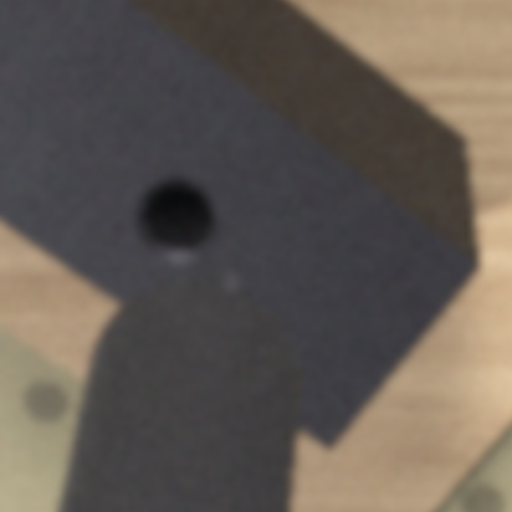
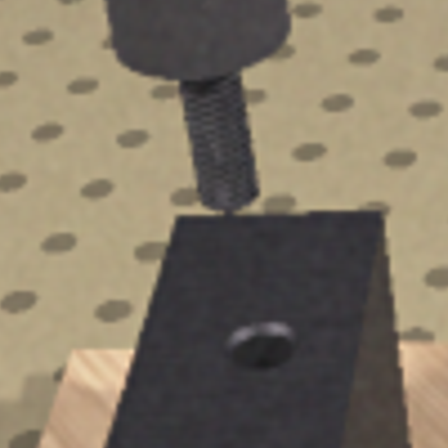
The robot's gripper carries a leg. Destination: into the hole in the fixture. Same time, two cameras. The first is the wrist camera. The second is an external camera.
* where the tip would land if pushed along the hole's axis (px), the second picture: (252, 327)
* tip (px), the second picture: (230, 197)
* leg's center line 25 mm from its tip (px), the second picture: (200, 24)
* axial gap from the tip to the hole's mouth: 0.0209 m
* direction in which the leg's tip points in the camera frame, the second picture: [0.08, 0.79, 0.60]
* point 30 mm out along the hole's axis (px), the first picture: (160, 319)
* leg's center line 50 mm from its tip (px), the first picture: (177, 503)
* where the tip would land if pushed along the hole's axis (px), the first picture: (218, 229)
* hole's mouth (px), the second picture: (261, 346)
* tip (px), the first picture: (208, 296)

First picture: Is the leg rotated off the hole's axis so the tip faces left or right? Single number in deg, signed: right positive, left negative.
0

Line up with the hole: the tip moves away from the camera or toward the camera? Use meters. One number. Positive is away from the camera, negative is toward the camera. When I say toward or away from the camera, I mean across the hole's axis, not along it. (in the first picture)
-0.0001
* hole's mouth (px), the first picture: (179, 220)
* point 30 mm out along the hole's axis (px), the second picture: (229, 154)

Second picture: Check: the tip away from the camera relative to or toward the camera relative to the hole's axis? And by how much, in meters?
away, 0.0046 m
